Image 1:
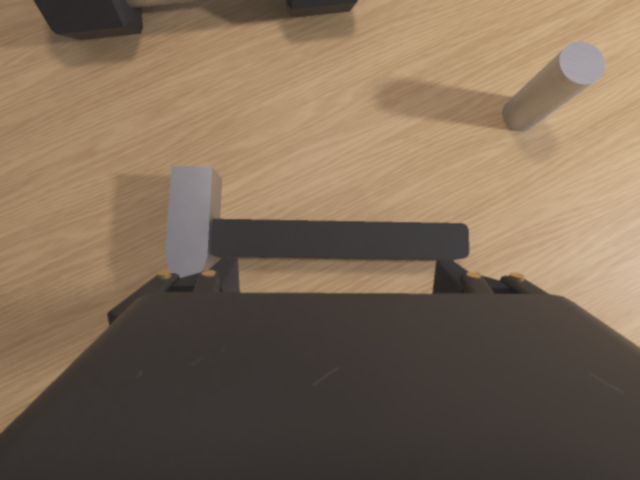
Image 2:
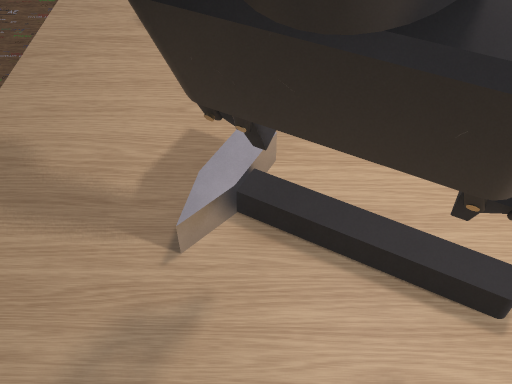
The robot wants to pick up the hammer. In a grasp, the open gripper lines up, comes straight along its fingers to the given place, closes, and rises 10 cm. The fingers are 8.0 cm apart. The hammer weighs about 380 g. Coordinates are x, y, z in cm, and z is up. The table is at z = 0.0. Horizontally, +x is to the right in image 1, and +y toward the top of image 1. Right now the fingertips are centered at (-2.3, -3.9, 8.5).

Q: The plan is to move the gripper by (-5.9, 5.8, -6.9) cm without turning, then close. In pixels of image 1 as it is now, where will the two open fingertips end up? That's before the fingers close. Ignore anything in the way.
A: (167, 185) and (297, 187)

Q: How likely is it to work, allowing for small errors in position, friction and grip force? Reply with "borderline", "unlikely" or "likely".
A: likely

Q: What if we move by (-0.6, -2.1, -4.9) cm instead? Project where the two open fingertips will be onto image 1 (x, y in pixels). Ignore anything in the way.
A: (244, 319) and (393, 320)

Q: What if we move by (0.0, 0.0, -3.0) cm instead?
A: (251, 280) and (413, 281)

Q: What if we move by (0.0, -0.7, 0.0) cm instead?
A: (238, 296) and (434, 297)

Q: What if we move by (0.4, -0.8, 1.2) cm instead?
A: (243, 300) and (456, 301)

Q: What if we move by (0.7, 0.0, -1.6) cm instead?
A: (260, 279) and (435, 281)

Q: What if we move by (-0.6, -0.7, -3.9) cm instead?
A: (242, 294) and (398, 294)

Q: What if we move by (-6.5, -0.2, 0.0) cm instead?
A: (78, 284) and (276, 286)
